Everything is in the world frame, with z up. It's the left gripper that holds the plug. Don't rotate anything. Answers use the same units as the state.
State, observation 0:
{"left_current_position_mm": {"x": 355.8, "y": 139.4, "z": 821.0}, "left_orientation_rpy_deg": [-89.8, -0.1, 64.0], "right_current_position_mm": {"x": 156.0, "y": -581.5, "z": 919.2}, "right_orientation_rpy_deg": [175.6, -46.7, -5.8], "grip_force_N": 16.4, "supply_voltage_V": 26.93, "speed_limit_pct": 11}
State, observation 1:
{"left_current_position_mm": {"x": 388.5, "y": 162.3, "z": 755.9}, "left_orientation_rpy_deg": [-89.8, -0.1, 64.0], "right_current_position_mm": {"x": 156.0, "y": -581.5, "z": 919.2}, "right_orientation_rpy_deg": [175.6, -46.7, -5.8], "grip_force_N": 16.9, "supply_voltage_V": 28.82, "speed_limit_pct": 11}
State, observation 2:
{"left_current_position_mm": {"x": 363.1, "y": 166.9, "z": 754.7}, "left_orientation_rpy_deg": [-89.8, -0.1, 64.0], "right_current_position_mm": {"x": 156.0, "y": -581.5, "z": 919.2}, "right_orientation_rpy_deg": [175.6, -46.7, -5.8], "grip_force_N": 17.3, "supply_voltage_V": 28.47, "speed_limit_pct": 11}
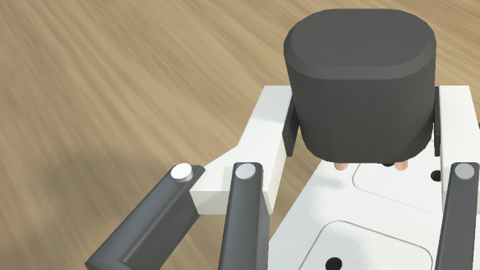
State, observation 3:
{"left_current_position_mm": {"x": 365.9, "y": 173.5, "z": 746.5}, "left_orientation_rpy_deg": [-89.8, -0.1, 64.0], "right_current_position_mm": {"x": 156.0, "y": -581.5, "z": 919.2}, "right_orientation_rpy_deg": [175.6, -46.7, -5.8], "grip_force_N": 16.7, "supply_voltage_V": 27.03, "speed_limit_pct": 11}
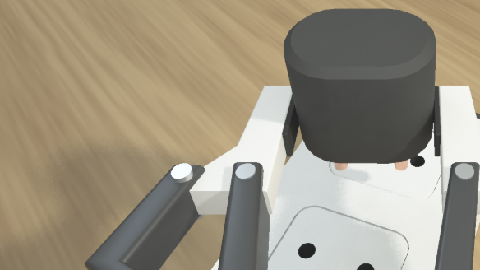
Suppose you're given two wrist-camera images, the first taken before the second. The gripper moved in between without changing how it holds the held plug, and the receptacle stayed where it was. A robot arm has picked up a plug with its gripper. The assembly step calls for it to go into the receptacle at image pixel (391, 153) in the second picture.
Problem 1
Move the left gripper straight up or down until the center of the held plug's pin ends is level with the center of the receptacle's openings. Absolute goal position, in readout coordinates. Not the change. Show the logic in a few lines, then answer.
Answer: Now at {"x": 365.9, "y": 173.5, "z": 746.5}
Move by {"x": 0.0, "y": 0.0, "z": -10.5}
x: 365.9 + 0.0 = 365.9
y: 173.5 + 0.0 = 173.5
z: 746.5 - 10.5 = 736.0
Final answer: {"x": 365.9, "y": 173.5, "z": 736.0}

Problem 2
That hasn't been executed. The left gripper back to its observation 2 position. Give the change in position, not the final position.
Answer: {"x": -2.8, "y": -6.6, "z": 8.2}

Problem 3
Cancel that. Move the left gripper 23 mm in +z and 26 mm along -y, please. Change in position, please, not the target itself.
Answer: {"x": 0.0, "y": -26.0, "z": 23.0}
